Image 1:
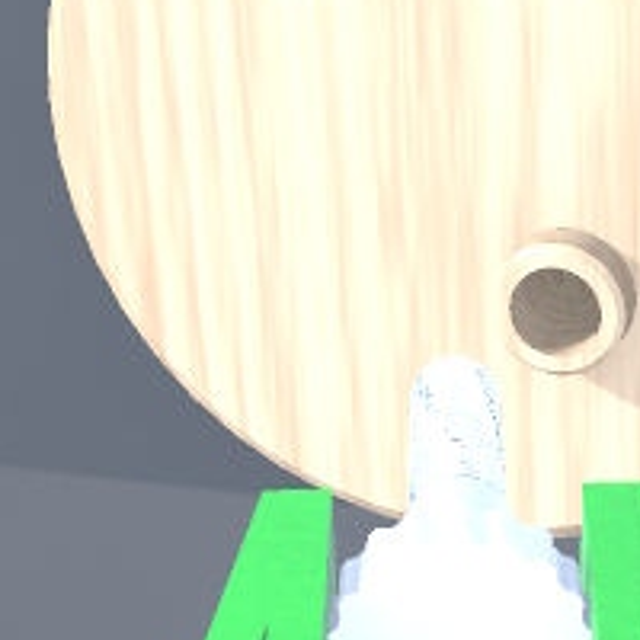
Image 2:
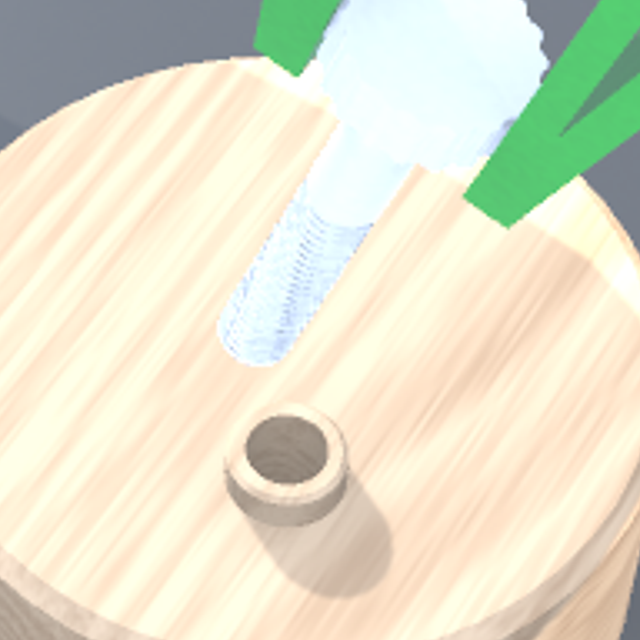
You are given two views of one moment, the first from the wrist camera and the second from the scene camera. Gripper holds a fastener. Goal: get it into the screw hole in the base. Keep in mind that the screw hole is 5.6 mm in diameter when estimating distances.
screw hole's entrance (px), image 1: [555, 312]
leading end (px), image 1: [454, 396]
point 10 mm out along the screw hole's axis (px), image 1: [508, 375]
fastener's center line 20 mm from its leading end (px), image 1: [458, 535]
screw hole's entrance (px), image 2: [287, 449]
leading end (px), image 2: [253, 334]
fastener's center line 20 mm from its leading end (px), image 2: [356, 175]
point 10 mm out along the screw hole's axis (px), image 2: [291, 363]
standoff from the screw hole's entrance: 12.1 mm
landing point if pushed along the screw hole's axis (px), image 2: [249, 439]
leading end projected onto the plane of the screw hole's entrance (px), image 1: [514, 319]
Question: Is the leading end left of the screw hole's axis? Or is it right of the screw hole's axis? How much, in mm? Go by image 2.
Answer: 2.5 mm left
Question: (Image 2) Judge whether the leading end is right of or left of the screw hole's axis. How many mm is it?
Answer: 2.5 mm left
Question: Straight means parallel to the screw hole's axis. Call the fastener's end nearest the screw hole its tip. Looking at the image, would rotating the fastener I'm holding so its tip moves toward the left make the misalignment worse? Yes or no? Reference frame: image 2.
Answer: Yes
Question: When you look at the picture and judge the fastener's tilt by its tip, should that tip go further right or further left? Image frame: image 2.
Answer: The tip should go further right.
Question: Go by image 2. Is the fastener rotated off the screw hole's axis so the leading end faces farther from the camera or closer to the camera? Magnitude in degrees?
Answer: 6° farther
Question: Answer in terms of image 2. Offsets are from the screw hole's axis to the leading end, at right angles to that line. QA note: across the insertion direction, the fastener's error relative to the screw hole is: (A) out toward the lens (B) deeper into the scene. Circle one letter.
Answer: B
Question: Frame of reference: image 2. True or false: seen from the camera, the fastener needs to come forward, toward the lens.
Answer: True
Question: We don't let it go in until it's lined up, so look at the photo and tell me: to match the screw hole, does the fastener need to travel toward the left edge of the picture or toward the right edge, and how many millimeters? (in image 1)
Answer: Toward the right edge, 2.5 mm
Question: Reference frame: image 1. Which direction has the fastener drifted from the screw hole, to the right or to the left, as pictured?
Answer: It has drifted to the left.
